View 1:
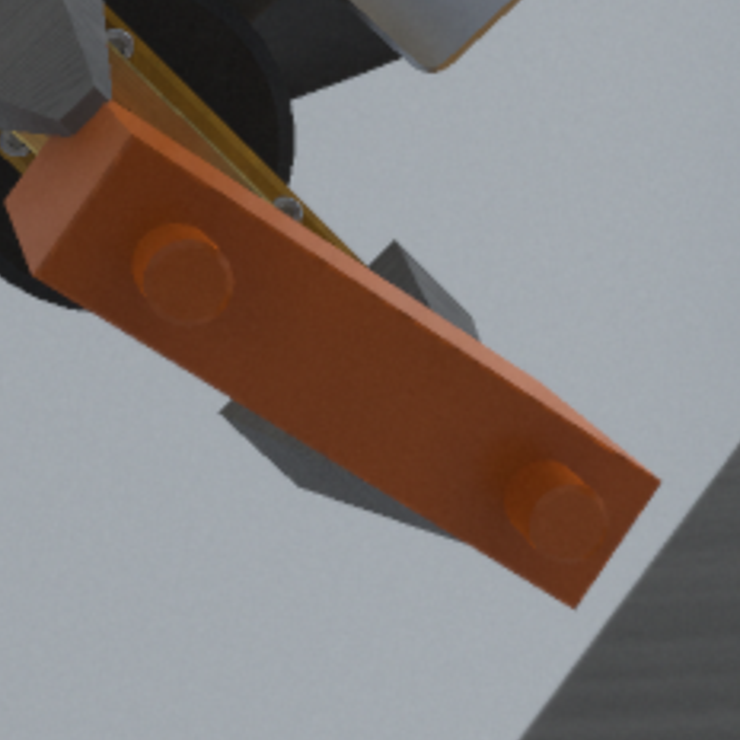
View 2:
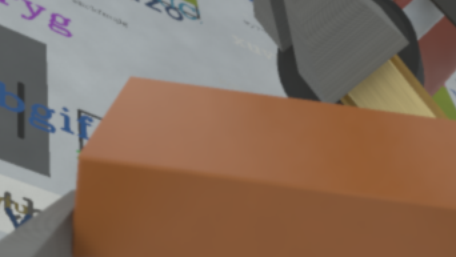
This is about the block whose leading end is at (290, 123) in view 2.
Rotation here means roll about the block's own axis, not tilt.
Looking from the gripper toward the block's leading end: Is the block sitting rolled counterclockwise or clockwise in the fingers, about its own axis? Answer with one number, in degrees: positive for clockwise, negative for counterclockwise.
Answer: 11
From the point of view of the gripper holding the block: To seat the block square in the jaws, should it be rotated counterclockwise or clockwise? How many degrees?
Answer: counterclockwise, 11 deg
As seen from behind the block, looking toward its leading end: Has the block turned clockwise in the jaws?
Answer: yes
